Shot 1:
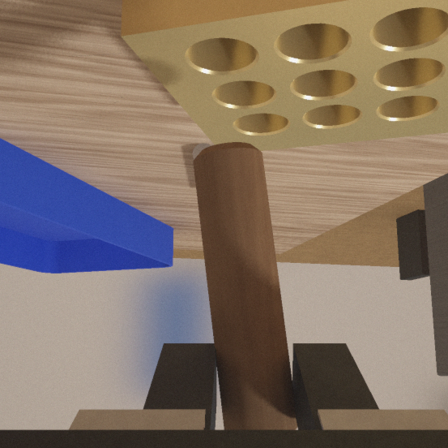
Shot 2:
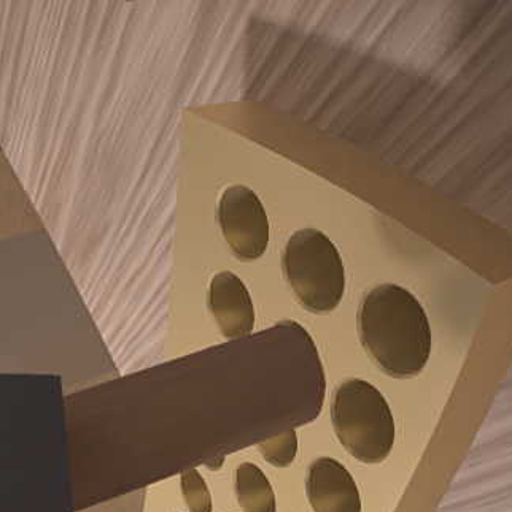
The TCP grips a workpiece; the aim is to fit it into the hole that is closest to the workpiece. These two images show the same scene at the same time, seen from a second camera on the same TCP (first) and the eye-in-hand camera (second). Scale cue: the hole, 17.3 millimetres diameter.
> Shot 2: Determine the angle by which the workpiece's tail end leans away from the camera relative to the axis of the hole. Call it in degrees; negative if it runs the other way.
8
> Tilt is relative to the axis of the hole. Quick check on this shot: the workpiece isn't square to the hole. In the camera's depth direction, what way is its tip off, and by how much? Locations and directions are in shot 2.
Toward the camera, 8°
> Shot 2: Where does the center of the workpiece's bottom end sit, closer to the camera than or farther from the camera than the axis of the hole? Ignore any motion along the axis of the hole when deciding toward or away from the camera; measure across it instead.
Farther
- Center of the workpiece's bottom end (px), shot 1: (226, 150)
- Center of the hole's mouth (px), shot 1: (222, 57)
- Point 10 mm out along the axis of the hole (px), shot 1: (222, 94)
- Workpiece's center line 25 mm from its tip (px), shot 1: (239, 251)
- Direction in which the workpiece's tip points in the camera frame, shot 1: [-0.12, -0.98, 0.13]
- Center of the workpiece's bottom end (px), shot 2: (302, 370)
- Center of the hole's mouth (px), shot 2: (392, 330)
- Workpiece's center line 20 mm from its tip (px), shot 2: (201, 406)
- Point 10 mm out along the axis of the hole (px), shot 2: (359, 343)
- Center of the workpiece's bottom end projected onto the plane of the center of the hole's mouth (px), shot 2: (390, 335)
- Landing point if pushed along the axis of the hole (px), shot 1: (226, 57)
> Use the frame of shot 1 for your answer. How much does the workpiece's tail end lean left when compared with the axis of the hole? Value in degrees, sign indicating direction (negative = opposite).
-7
